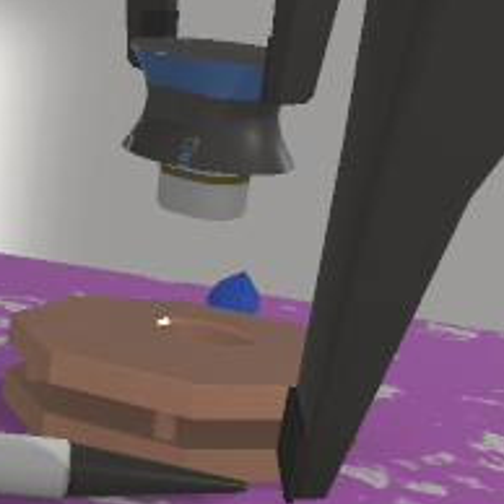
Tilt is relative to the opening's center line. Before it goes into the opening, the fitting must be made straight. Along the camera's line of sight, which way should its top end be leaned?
Away from the camera
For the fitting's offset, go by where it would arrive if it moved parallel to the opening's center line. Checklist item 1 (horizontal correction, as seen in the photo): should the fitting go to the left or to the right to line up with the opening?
Right
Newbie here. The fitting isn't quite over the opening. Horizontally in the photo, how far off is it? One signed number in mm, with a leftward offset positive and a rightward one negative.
+6.2 mm
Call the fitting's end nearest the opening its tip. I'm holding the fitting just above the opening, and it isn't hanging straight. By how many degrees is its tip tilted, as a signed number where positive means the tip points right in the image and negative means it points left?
2.5°
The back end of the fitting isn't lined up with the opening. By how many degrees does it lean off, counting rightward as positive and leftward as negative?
-2.5°
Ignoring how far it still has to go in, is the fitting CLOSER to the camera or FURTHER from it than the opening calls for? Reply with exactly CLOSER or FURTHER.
FURTHER
